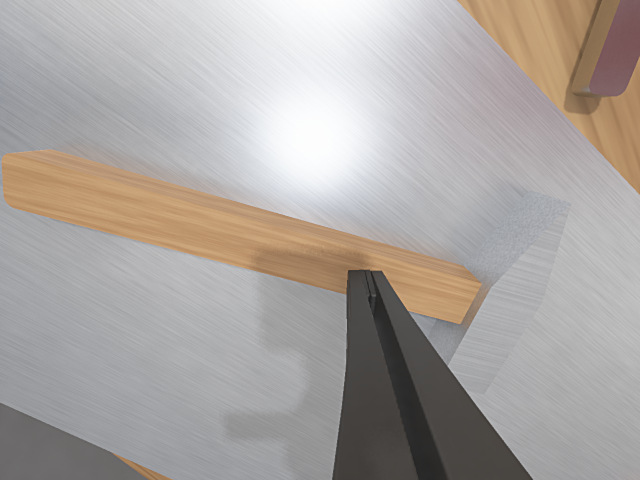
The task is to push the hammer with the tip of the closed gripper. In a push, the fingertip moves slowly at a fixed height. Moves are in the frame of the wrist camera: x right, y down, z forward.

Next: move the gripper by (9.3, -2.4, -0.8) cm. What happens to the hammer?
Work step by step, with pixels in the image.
The push goes from (363, 280) to (608, 221).
In the image, it goes mostly right.
The center of mass is at (459, 301). Projected to the push's height, it's at (467, 311).
The push's line passes above the center of mass.
Pushing right, above the center of mass, turns it clockwise.
Answer: It slides, and turns clockwise by about 25° (seen from above).
